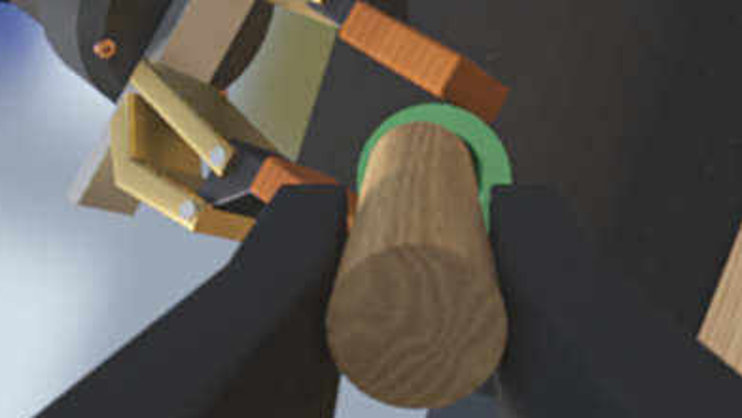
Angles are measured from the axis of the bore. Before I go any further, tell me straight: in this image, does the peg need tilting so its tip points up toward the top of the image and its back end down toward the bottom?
No
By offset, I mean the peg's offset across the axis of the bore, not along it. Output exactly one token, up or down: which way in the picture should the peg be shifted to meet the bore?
down
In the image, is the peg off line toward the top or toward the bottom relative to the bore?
Toward the top
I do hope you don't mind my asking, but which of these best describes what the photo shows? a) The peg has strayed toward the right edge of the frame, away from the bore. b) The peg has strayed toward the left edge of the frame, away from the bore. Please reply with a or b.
b
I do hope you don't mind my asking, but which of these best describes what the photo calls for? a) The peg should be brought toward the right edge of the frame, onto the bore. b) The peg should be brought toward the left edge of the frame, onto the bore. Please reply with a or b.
a
